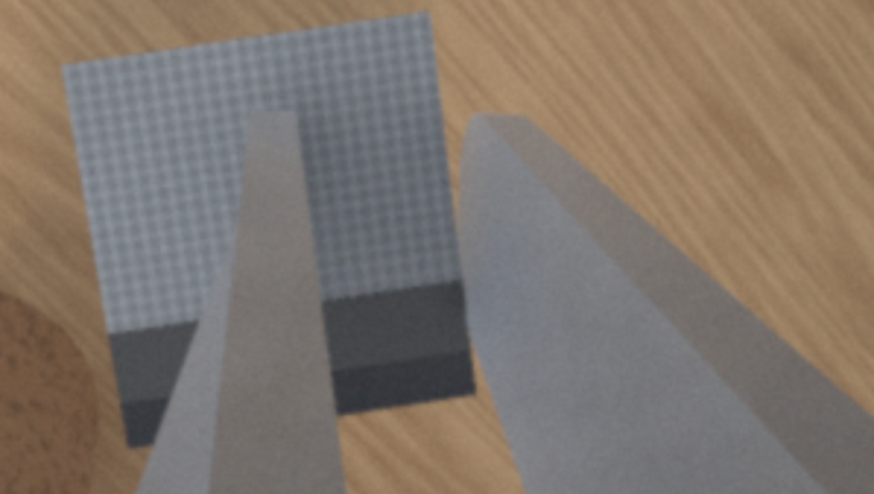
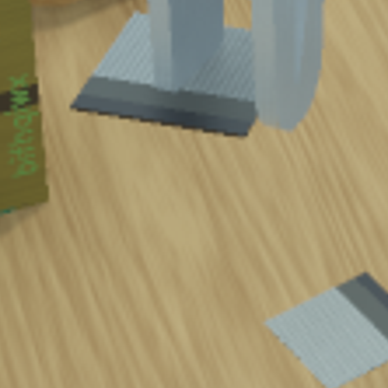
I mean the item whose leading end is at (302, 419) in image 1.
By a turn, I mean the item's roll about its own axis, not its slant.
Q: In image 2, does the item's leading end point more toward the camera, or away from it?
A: toward
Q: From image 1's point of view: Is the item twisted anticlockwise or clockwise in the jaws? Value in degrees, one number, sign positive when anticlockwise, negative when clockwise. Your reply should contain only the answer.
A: 2.0
